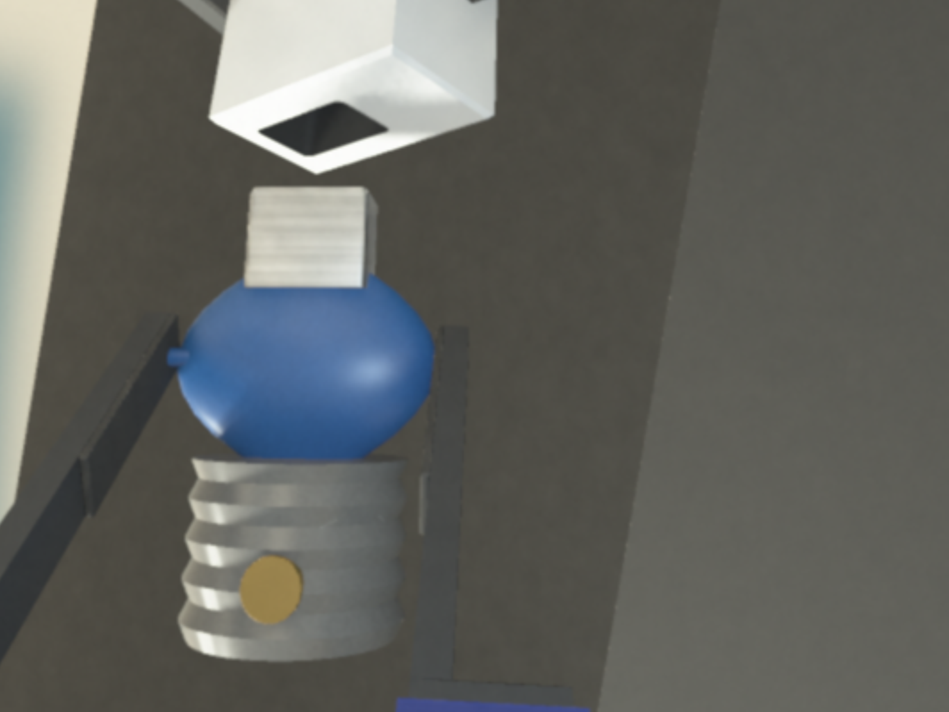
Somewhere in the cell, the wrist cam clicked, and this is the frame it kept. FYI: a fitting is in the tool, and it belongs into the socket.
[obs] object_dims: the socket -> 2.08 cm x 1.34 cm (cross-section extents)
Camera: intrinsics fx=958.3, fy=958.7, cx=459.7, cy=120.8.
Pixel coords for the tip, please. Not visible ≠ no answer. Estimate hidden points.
[315, 194]
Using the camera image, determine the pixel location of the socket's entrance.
[322, 130]
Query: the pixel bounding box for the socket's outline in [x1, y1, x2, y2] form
[252, 98, 393, 159]
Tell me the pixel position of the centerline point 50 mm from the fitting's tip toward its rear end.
[298, 514]
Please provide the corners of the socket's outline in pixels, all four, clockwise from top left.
[252, 131], [339, 98], [393, 130], [307, 159]
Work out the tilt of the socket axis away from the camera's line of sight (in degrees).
63°
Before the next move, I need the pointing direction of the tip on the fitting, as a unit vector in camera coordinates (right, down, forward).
[0.01, -0.96, 0.28]
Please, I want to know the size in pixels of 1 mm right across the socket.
5.8
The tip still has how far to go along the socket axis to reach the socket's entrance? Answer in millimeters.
12 mm
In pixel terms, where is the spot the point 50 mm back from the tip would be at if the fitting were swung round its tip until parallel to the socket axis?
[279, 515]
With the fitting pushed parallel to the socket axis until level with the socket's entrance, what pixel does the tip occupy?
[323, 131]
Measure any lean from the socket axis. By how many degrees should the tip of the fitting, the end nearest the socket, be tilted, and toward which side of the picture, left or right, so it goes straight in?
3° to the right
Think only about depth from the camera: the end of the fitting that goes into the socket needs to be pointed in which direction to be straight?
Away from the camera
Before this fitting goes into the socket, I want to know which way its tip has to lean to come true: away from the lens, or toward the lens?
Away from the lens
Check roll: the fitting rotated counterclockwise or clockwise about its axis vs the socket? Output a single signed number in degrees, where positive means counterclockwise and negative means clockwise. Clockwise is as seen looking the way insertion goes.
-35
